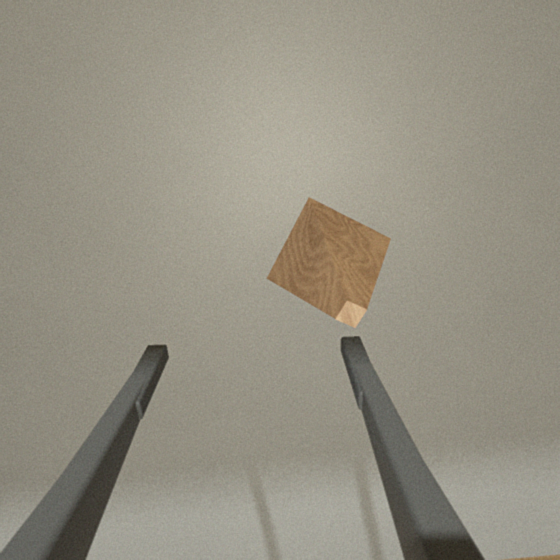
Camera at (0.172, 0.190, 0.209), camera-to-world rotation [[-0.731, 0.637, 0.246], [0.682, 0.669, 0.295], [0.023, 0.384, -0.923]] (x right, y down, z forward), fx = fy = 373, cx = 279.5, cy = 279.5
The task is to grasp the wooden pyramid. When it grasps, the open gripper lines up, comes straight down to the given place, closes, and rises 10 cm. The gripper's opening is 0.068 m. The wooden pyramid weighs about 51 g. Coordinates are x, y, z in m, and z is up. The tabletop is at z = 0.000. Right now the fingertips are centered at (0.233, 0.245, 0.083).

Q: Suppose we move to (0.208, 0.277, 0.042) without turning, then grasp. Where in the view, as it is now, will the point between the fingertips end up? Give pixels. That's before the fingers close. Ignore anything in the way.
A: (338, 311)

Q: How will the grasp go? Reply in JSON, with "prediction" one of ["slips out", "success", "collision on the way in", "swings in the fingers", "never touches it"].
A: {"prediction": "slips out"}

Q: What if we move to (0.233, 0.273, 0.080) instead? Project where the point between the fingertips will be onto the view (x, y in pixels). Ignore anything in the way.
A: (302, 385)

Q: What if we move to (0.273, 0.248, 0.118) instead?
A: (173, 479)
